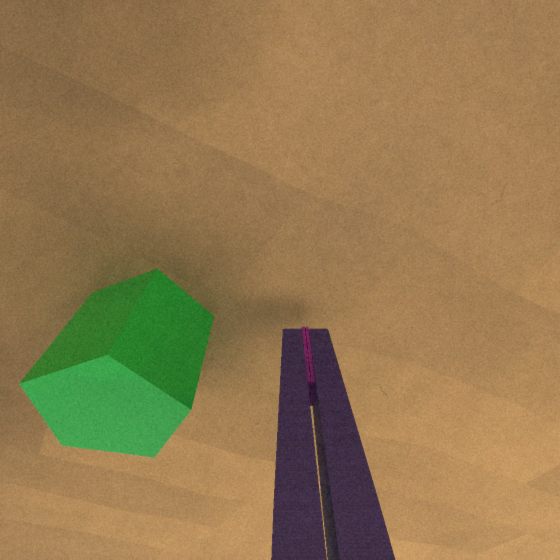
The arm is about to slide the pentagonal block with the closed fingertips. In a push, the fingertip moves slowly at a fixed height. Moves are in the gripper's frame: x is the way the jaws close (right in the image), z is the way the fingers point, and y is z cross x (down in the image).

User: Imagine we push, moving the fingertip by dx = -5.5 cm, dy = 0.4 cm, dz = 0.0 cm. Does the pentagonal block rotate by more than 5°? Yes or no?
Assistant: No

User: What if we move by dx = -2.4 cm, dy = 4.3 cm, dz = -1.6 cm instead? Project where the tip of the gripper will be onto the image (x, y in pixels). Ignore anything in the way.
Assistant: [239, 450]

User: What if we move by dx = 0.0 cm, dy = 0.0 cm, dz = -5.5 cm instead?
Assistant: [321, 503]
